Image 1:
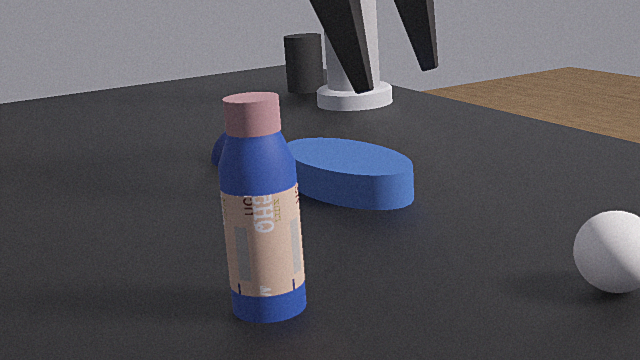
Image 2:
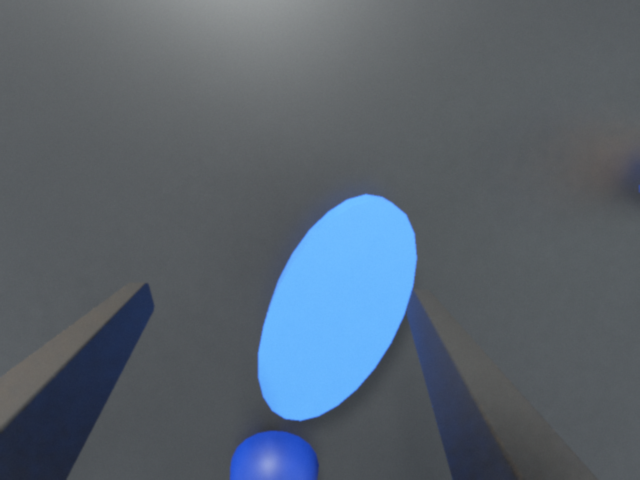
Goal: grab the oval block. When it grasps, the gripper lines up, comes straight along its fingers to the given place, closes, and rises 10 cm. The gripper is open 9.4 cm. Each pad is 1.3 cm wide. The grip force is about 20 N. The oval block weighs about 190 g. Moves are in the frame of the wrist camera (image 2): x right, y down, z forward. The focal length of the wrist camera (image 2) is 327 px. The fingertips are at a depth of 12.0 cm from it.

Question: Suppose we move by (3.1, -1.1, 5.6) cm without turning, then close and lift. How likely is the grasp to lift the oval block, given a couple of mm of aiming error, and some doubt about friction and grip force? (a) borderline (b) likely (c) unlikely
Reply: a

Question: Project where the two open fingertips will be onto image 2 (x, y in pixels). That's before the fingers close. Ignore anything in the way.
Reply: (263, 256) and (438, 261)

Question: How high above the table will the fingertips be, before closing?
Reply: 2.6 cm
